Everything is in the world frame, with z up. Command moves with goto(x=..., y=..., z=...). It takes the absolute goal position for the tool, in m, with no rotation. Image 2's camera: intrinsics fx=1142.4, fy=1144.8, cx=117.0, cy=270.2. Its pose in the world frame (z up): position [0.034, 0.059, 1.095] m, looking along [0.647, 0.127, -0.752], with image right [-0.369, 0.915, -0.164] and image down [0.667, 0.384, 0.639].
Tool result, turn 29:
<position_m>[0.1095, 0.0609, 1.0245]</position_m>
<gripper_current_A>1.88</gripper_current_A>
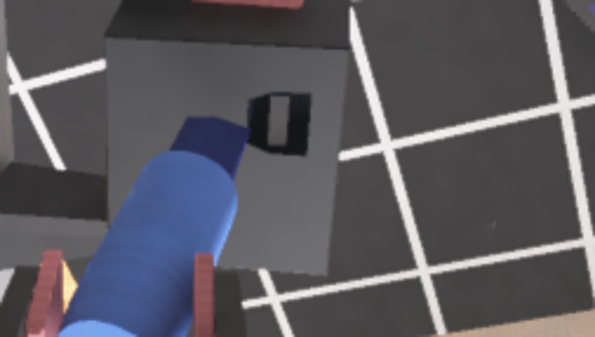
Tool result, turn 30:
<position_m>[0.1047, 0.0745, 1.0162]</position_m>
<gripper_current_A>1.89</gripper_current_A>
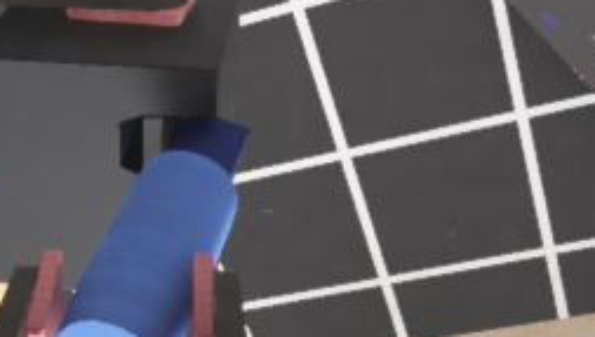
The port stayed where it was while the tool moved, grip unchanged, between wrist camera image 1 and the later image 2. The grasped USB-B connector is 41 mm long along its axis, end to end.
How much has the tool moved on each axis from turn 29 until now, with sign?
[-0.0048, 0.0136, -0.0083]

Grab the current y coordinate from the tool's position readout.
0.0745
